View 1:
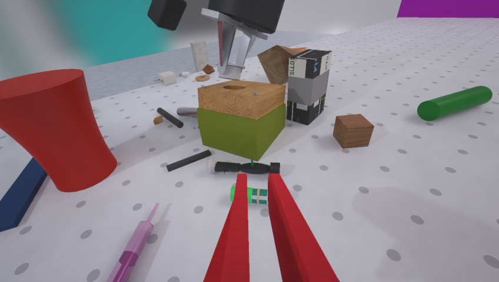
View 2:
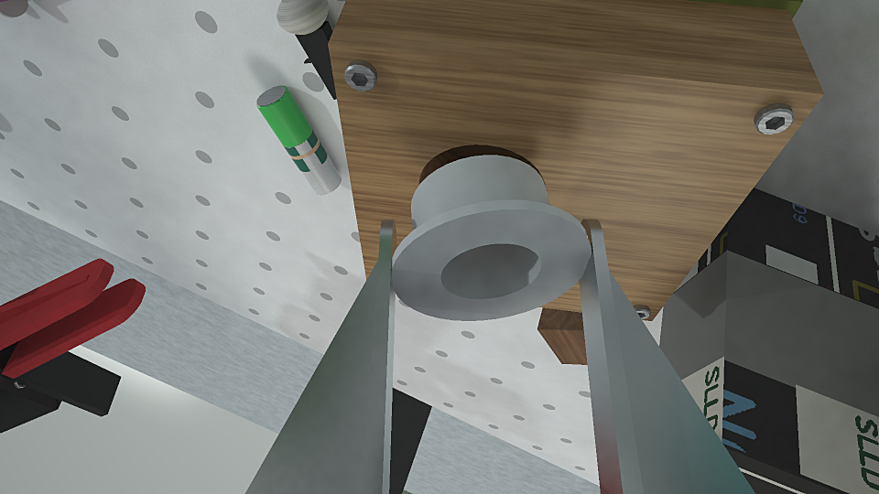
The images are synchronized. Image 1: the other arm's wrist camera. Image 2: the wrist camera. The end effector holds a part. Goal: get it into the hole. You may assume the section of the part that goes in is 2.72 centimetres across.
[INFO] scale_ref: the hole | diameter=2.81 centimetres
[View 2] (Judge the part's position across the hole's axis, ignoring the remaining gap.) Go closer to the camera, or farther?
Farther.
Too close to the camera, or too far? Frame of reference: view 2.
Too close.
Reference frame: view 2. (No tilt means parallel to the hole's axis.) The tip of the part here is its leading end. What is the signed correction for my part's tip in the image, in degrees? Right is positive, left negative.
13.0°
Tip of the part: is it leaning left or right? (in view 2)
Left.
